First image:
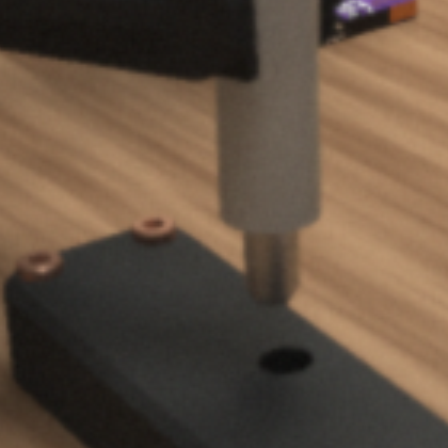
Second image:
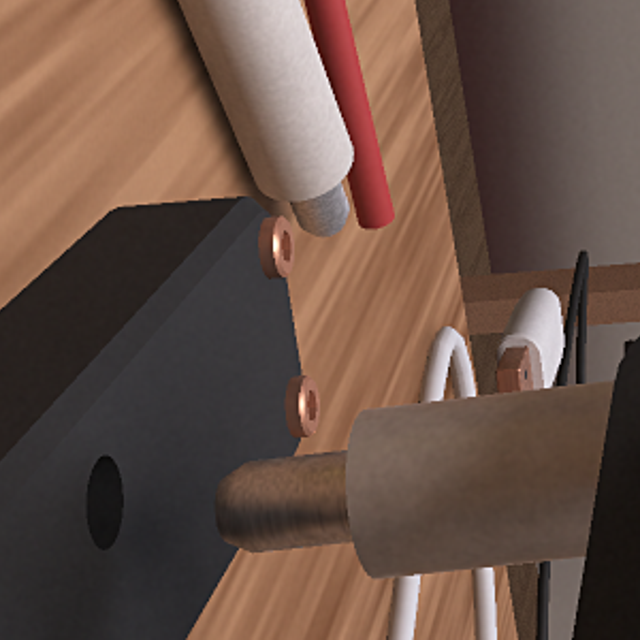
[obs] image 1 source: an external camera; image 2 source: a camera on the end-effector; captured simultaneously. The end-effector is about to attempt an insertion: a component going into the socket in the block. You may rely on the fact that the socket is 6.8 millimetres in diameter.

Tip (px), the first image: (272, 298)
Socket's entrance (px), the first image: (286, 360)
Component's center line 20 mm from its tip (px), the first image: (268, 142)
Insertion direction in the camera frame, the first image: [0.02, 0.92, 0.40]
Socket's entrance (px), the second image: (105, 502)
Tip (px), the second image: (226, 509)
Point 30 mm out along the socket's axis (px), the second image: (506, 473)
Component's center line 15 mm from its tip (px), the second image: (424, 487)
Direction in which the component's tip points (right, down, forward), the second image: [-0.99, 0.14, 0.10]
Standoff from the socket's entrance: 9.0 mm
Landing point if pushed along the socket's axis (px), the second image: (108, 518)
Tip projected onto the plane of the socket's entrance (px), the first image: (277, 364)
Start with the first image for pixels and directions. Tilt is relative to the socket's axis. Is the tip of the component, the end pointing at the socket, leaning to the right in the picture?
No
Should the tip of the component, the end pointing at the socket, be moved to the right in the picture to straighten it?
Yes
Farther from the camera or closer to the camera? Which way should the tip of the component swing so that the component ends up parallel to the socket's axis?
Farther
